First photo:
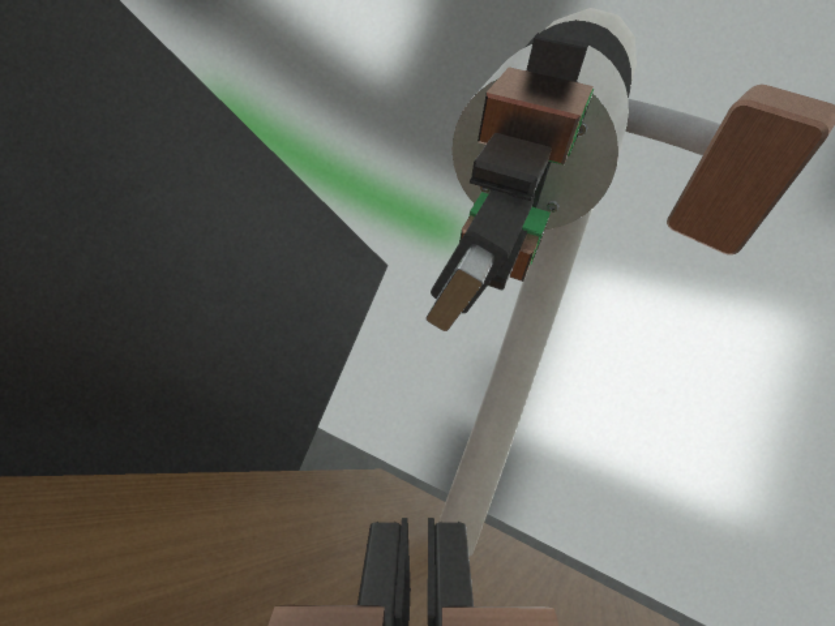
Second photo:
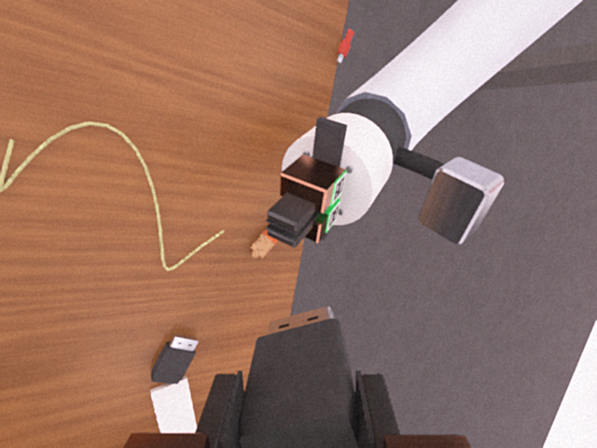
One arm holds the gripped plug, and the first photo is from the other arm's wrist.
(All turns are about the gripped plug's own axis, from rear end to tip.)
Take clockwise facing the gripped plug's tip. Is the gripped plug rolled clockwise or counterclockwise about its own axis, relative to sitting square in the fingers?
clockwise
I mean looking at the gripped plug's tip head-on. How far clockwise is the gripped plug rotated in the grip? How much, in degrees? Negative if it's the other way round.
17
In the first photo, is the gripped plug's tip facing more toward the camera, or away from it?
toward
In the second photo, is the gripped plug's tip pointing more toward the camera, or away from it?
away
